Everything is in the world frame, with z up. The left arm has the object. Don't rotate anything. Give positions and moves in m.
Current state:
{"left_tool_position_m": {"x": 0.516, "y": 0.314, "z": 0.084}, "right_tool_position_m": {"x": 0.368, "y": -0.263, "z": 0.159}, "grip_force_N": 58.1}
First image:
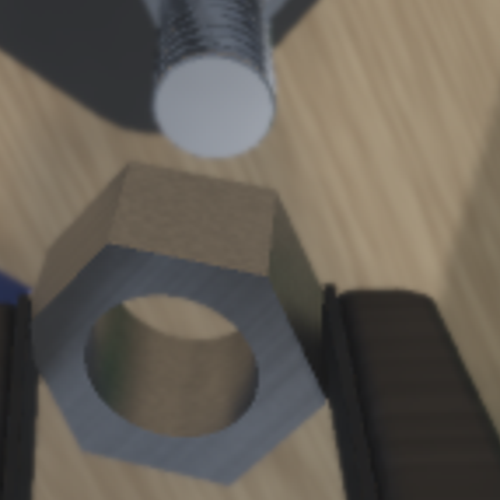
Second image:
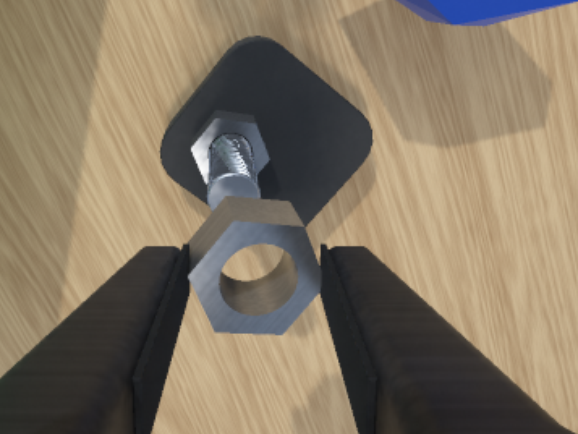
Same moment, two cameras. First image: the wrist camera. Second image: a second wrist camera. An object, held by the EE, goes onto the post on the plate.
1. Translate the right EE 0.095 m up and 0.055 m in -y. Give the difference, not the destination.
{"x": 0.000, "y": -0.055, "z": 0.095}
